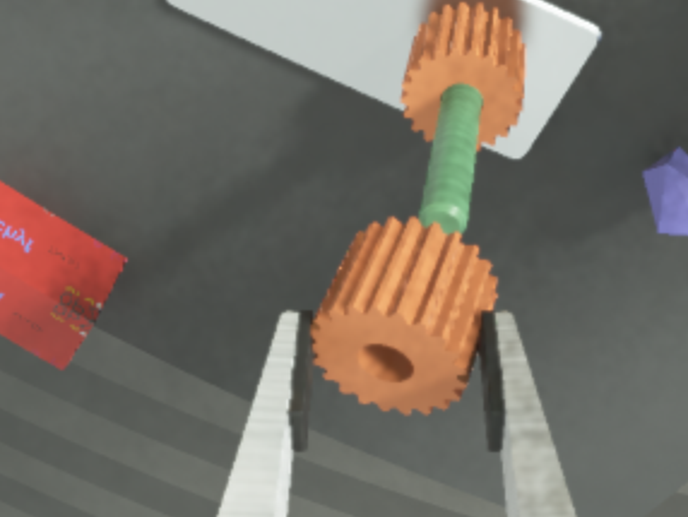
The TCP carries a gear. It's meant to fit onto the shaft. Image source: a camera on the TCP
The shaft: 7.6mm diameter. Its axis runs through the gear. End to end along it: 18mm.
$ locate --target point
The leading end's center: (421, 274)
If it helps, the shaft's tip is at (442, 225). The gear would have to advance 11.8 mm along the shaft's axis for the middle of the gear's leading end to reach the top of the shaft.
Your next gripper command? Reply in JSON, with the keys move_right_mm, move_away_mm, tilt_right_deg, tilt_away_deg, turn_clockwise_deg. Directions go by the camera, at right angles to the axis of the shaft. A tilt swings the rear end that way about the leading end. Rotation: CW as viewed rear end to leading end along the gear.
{"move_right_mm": 1.8, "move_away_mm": -0.2, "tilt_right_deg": 9, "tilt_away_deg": -5, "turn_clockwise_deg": 0}
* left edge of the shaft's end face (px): (424, 222)
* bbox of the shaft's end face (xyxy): [424, 212, 459, 238]
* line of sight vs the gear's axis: 49°
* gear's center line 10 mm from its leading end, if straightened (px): (413, 321)
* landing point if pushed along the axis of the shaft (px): (430, 224)
